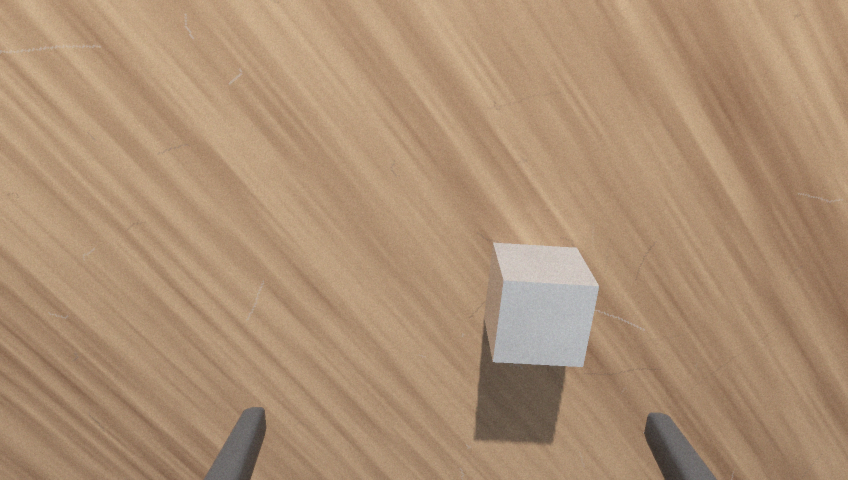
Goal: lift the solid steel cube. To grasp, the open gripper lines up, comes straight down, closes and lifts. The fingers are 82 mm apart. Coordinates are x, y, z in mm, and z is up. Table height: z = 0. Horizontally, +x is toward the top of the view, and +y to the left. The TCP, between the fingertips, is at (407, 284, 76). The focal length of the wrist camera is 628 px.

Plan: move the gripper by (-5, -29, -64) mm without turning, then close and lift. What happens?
It's held firmly, and lifts cleanly.
